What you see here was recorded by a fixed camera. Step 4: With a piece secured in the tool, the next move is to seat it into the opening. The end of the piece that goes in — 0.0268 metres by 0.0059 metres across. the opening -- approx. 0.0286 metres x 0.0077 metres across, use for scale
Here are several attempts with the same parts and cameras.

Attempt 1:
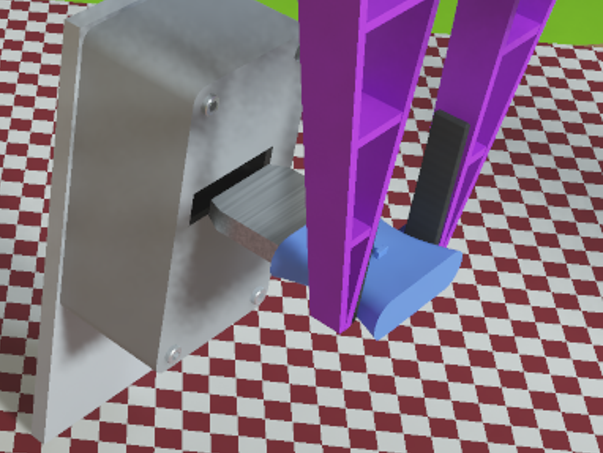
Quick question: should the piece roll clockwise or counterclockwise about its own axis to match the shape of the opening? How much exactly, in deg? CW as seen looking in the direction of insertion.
0°

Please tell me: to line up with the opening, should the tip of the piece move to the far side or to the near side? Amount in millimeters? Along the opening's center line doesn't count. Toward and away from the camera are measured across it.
0 mm

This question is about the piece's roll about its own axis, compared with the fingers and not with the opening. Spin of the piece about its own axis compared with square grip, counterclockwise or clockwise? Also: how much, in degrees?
0°

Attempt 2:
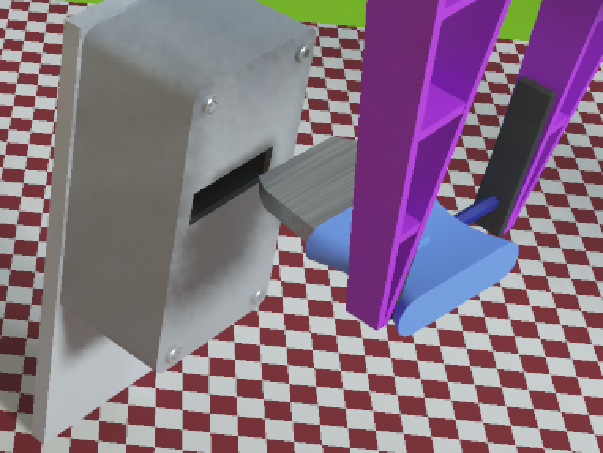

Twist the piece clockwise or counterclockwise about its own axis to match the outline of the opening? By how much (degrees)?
10° clockwise

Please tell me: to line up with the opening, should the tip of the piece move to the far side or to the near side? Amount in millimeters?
8 mm to the far side

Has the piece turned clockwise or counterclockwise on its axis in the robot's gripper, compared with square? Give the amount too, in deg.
10° counterclockwise
